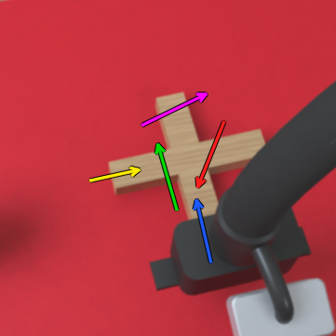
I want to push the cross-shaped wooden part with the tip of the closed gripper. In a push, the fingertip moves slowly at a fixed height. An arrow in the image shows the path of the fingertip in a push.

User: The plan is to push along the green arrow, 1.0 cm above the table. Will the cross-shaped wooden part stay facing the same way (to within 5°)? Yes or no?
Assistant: No
